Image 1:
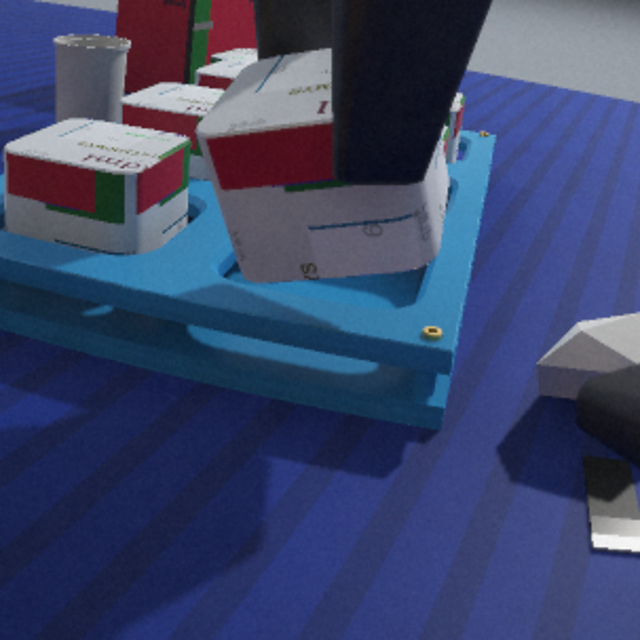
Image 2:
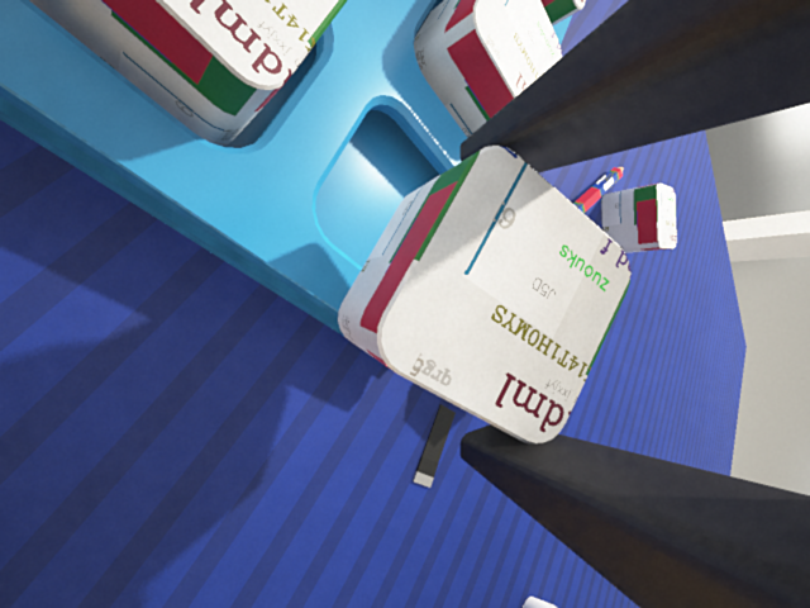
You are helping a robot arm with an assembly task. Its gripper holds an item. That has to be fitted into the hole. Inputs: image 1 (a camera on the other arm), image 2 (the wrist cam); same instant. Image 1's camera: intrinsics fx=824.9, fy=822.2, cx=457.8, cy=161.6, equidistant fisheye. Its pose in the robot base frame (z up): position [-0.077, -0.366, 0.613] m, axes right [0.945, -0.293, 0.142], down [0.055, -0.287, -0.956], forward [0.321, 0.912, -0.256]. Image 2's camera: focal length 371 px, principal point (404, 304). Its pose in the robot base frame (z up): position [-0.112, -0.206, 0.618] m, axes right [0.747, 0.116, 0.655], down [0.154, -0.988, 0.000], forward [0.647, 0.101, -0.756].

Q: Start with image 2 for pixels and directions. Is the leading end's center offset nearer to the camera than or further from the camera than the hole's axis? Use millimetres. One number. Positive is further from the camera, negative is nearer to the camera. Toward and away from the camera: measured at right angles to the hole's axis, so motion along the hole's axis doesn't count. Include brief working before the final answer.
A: Image 2: leading end at (438, 296), hole at (407, 206)
Image 1: leading end at (350, 224), hole at (329, 255)
Let g be the gap along the axis, d the offset away from image 2's camera, and s the offset downward in image 2
s ≈ 27.4 mm
In image 2 it looks 1.7 mm out along the axis: 0.69 g + 0.72 d - 0.12 s = 1.7
In image 1 it looks 3.9 mm across the axis (right is positive): 0.85 d + 0.53 s = 3.9
Solving: g = 20.3 mm, d = -12.5 mm
=> -12.5
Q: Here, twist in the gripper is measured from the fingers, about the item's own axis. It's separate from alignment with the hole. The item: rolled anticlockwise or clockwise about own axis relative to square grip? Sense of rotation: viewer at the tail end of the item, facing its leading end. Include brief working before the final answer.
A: Across its leading end, its midline runs from (400, 366) to (474, 229)
Square in the fingers, that would run from (436, 374) to (440, 216)
So it's rolled about 30° clockwise
=> Clockwise
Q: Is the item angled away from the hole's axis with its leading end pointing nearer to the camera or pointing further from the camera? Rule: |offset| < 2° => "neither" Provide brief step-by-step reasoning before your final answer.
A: If it were straight, the item would be seen about 46° from end-on
It's seen about 26° from end-on
Its tail end leans 46 - 26 = 20° nearer to the camera, so its leading end points further from the camera
=> Further
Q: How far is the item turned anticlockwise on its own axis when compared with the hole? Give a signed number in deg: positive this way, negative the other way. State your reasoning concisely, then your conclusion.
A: Across its leading end, its midline runs from (400, 366) to (474, 229)
Matched to the hole, that would run from (398, 365) to (476, 231)
So it's rolled about 2° anticlockwise
=> 2
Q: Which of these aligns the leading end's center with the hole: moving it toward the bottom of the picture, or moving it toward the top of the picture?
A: Up
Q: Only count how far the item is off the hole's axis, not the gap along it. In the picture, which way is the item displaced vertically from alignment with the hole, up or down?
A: Down
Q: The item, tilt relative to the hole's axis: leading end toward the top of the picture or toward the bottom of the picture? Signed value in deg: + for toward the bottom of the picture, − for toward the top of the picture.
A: 1
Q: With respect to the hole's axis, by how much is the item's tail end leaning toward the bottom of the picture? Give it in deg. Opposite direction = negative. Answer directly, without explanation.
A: -1
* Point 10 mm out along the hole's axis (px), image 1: (333, 220)
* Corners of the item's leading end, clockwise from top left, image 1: (284, 188), (448, 170), (434, 269), (237, 285)
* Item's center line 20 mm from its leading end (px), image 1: (330, 146)
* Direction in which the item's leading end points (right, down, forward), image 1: [0.15, 0.88, 0.44]
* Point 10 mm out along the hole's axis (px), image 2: (428, 200)
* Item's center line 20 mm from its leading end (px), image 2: (477, 299)
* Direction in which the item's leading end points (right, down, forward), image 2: [-0.35, -0.05, 0.94]
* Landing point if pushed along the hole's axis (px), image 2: (391, 297)
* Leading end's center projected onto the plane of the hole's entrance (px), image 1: (341, 304)
